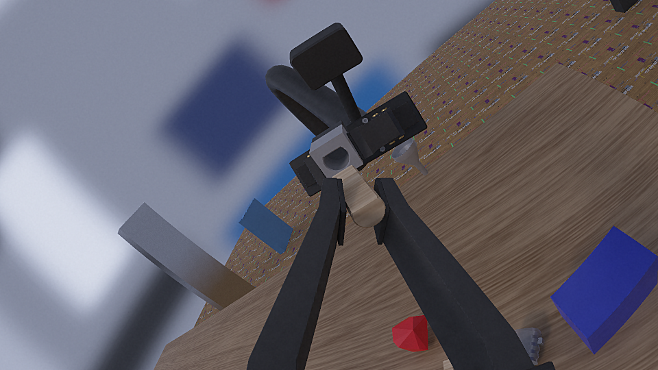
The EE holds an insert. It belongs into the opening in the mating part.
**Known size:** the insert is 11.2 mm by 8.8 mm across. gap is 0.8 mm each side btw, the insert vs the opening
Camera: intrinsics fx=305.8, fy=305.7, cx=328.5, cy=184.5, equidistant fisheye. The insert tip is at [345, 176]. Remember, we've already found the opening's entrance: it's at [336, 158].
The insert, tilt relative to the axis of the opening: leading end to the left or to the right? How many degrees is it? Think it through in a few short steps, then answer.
Leading end at [345, 176]
30 mm back along its center line: [364, 205]
If it were straight, that would be at [348, 214]
The difference has a component of 16.8 px to the right
At about 3.08 px/mm, that's 16.8 / 3.08 = 5.5 mm
Its back end leans asin(5.5 / 30) = 11° that way, so its leading end points to the left
=> 11° left
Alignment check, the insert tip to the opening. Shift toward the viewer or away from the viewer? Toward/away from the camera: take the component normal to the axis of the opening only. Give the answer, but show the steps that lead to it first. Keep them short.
Leading end at [345, 176], opening at [336, 158]
Gap along the axis ≈ 26.2 mm
Pushed straight in, it lands at [343, 154]
Its miss has a component of 3.7 px toward the viewer
Scale that way ≈ 1.9 px/mm
Offset = 3.7 / 1.9 = 1.9 mm
=> Away
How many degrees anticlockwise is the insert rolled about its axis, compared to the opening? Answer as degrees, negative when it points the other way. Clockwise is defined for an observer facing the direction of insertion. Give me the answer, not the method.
-4
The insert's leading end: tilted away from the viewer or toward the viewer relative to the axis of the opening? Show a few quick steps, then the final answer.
Leading end at [345, 176]
30 mm back along its center line: [364, 205]
If it were straight, that would be at [348, 214]
The difference has a component of 7.4 px toward the viewer
At about 2.65 px/mm, that's 7.4 / 2.65 = 2.8 mm
Its back end leans asin(2.8 / 30) = 5° that way, so its leading end points away from the viewer
=> Away
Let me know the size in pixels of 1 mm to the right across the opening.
2.0
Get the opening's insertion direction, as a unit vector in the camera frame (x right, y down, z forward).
[0.02, -0.44, 0.90]
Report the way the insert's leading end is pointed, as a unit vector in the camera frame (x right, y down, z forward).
[-0.16, -0.34, 0.93]
